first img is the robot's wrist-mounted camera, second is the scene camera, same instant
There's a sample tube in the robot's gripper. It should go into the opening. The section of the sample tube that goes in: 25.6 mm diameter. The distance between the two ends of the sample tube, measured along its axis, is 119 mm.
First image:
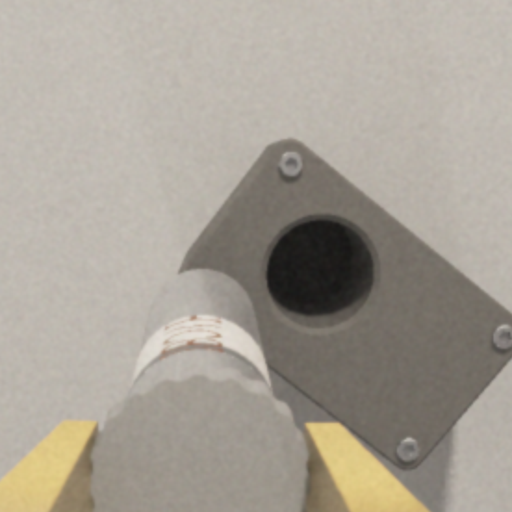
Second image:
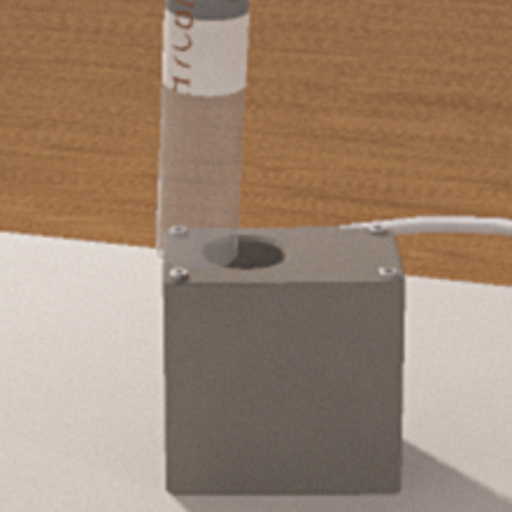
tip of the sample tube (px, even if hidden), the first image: [201, 321]
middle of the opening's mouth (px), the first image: [320, 275]
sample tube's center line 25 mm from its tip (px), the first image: [201, 344]
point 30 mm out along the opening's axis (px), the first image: [331, 288]
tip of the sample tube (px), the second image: [196, 254]
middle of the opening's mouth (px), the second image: [246, 251]
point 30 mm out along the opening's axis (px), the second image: [245, 166]
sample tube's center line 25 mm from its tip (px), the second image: [199, 182]
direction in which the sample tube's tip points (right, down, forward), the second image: [-0.03, 0.95, 0.32]
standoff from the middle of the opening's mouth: 10.1 mm
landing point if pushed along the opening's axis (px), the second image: [196, 283]
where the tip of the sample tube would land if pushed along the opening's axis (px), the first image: [202, 316]
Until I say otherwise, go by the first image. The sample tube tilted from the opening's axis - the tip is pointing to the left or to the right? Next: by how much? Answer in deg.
1 degree left
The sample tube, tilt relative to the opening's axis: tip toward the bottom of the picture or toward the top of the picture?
up
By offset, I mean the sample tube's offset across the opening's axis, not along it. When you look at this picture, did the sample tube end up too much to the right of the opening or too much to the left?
left
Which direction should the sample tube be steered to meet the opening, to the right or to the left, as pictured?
It should be steered to the right.
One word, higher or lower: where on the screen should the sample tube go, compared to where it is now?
higher
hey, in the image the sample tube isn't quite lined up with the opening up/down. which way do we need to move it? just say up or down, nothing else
up
